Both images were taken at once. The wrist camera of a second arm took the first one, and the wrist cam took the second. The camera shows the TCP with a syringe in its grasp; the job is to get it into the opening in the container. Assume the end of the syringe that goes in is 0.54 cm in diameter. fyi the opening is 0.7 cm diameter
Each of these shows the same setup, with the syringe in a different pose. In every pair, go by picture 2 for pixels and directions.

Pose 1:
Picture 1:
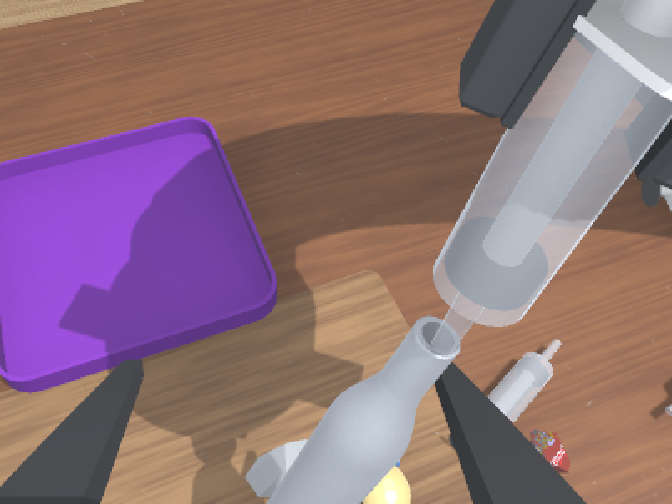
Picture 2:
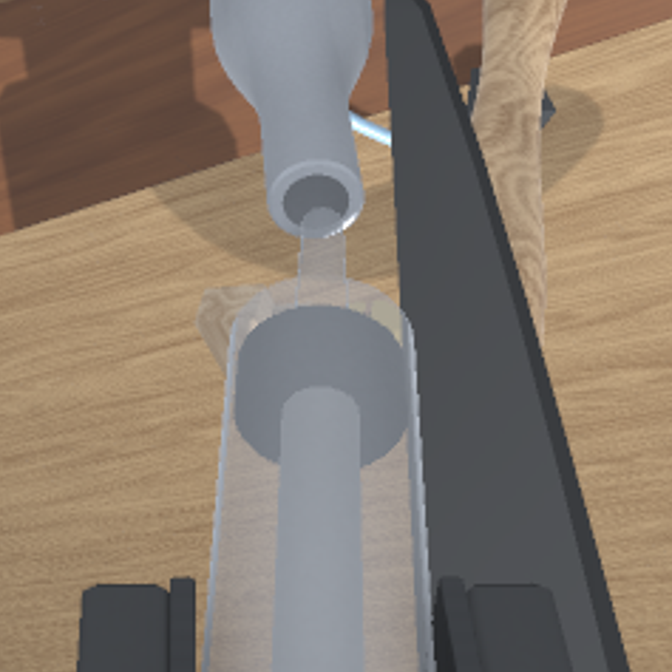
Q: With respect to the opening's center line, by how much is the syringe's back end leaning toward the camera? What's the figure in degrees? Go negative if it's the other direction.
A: -1
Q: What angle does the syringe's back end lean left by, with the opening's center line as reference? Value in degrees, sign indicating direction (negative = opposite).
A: 5
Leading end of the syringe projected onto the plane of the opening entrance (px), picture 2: (322, 221)

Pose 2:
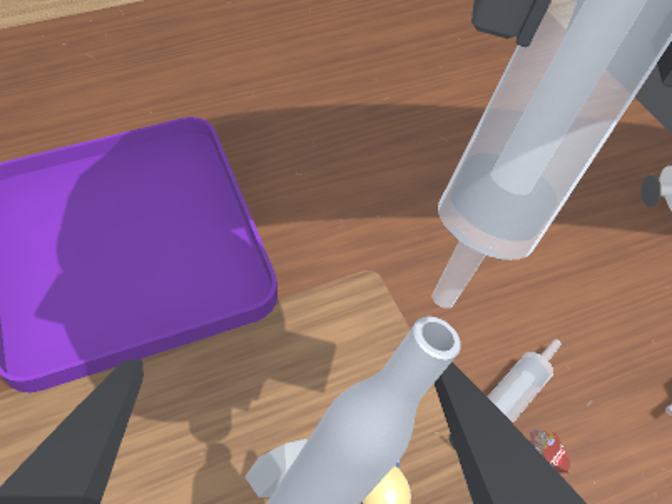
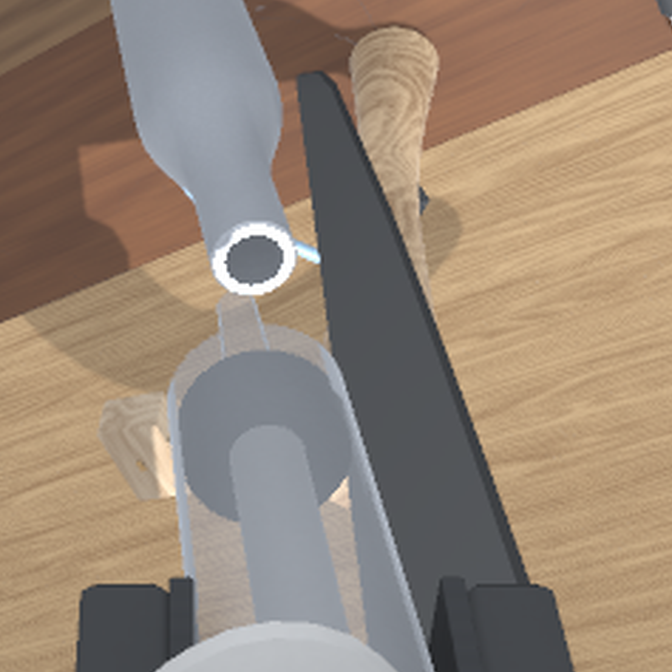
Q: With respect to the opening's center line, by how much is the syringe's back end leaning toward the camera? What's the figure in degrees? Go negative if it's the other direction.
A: 5
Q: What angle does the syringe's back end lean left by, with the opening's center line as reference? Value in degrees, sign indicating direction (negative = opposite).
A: 2
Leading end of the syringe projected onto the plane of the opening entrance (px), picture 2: (223, 260)

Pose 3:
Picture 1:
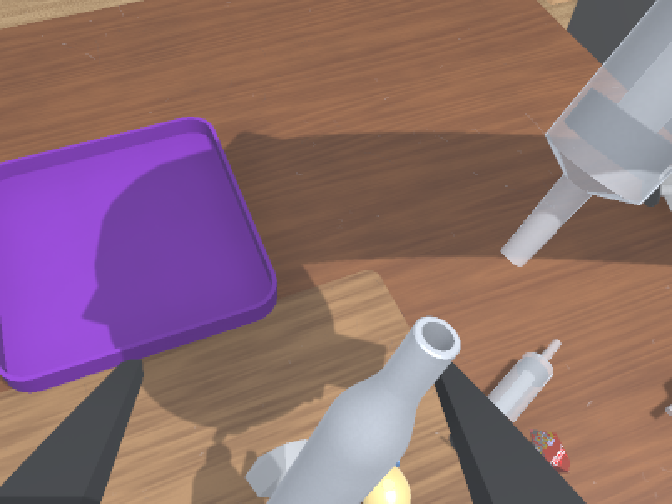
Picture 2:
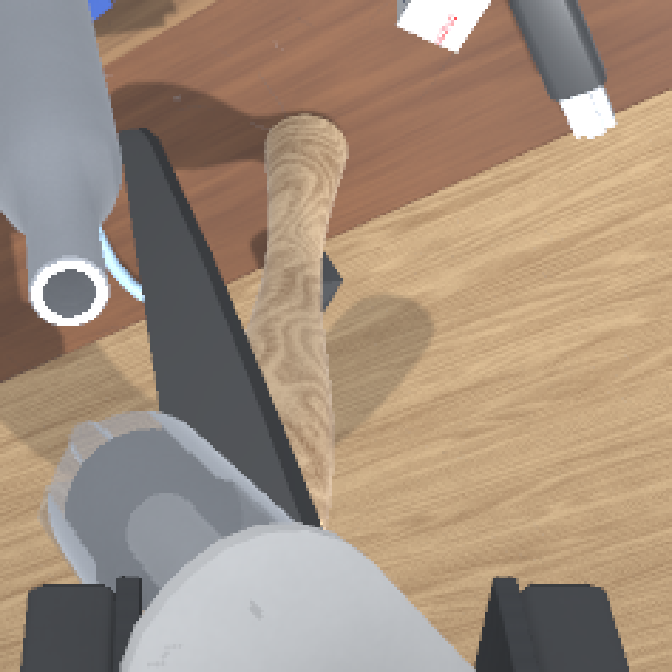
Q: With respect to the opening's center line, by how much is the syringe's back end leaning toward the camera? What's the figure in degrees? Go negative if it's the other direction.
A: 16
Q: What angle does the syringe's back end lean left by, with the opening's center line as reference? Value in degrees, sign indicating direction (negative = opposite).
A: -12
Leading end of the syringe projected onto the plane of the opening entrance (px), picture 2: (73, 316)

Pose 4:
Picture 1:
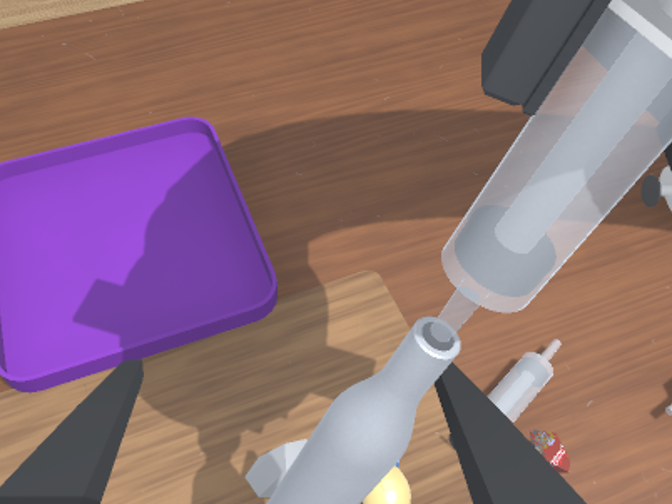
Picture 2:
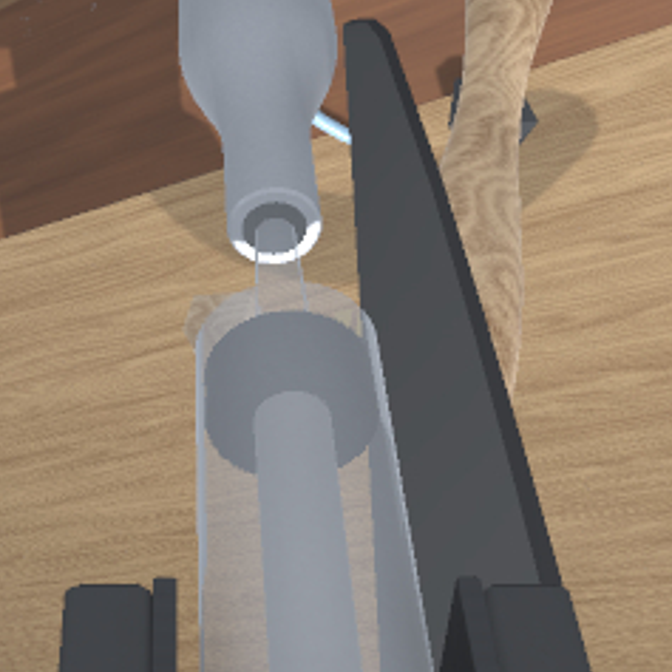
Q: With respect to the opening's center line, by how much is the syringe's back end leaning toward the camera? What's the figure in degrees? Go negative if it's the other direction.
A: 0
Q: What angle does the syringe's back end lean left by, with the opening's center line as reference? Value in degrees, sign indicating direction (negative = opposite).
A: 0
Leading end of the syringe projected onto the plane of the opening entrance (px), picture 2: (274, 228)

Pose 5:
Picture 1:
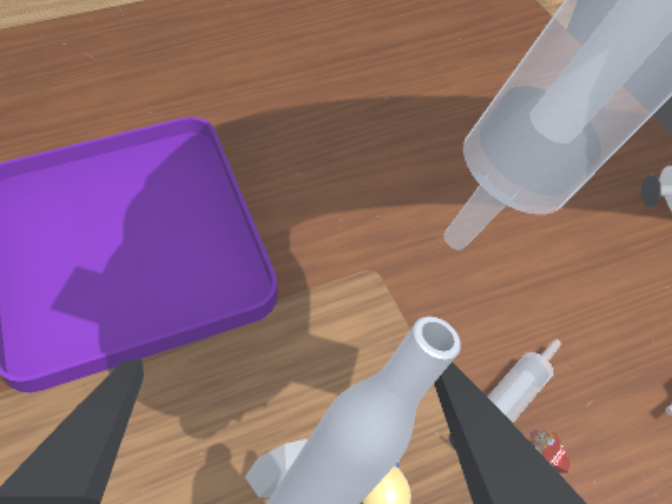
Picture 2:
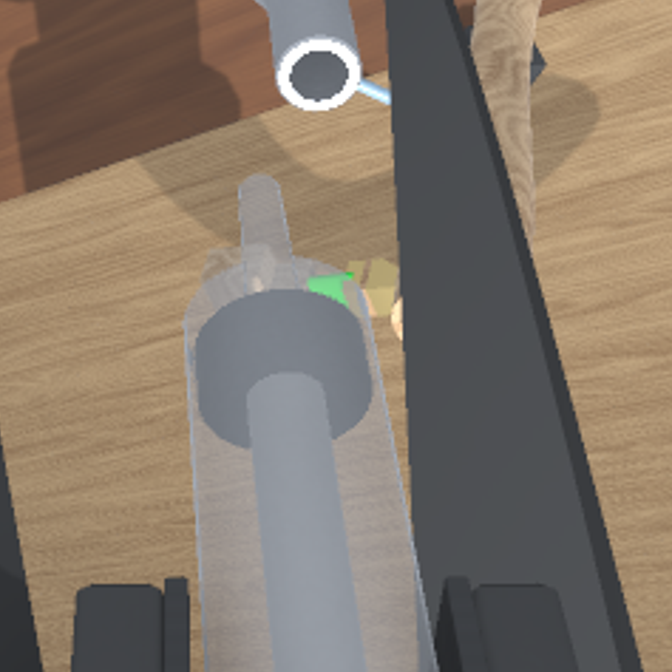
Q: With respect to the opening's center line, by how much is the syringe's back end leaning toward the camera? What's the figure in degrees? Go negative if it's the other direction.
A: -7
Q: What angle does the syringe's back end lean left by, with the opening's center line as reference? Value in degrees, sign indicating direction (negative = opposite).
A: -1
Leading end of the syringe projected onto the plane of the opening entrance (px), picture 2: (249, 73)

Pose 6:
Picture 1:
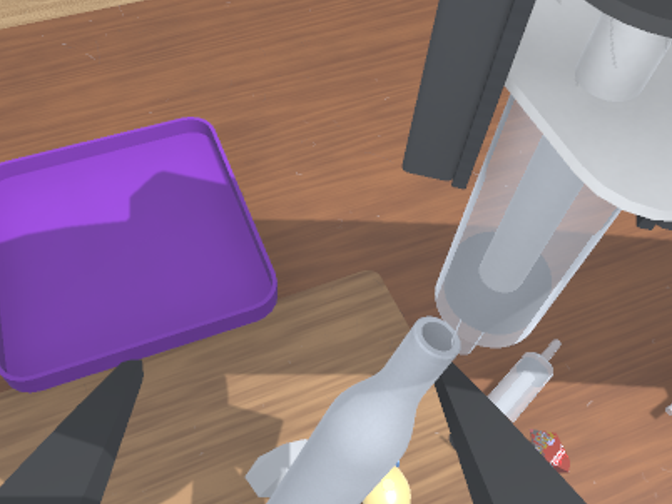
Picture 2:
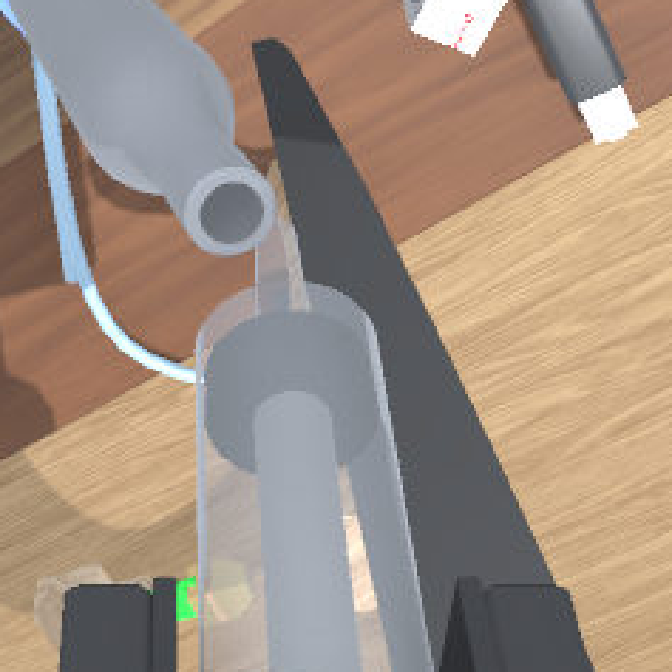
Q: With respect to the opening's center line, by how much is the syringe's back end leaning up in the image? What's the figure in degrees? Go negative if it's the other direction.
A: -16
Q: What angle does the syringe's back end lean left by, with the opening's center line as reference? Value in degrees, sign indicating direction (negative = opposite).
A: 12
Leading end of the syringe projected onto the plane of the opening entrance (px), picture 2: (268, 226)
